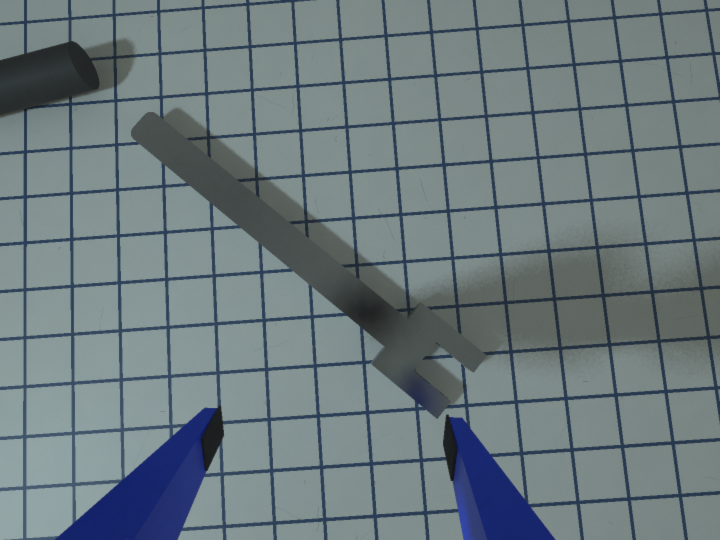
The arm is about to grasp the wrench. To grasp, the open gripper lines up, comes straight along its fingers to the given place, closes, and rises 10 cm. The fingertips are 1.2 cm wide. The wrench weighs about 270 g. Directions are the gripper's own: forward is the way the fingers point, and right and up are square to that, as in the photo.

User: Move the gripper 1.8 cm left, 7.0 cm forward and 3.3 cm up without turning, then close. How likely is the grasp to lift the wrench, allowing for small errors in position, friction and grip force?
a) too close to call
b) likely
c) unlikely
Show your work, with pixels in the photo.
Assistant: Open fingertips: [229, 259] and [387, 264]
Their height above the table: 0.8 cm
Way in: clear.
The fingers overlap it by 0.5 cm from their tips.
They meet a corner or a slope.
That's too steep for friction to hold.
Answer: c
